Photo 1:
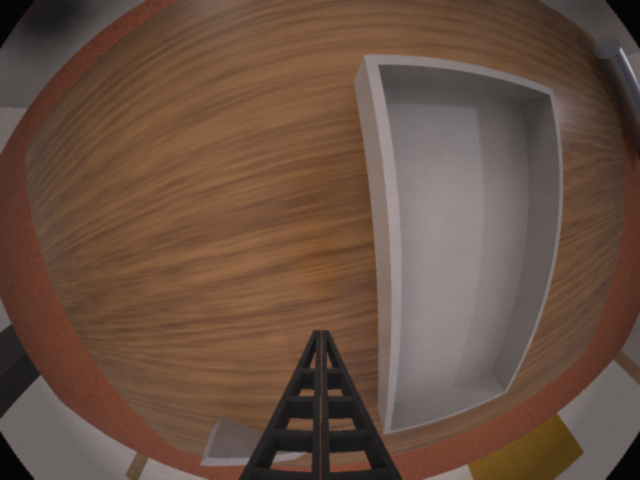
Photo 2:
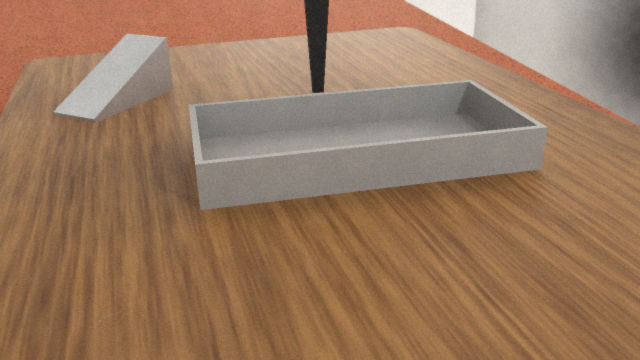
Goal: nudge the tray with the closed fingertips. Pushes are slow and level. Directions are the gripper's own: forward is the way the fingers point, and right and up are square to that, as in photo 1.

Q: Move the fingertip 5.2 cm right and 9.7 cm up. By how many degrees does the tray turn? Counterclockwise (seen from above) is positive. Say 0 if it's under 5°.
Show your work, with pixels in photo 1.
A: The push goes from [321, 337] to [457, 107].
In photo 1, it goes mostly up.
The center of mass is at [471, 283]. Projected to the push's height, it's at [482, 293].
The push's line passes left of the center of mass.
Pushing up, left of the center of mass, turns it clockwise.
Answer: -18
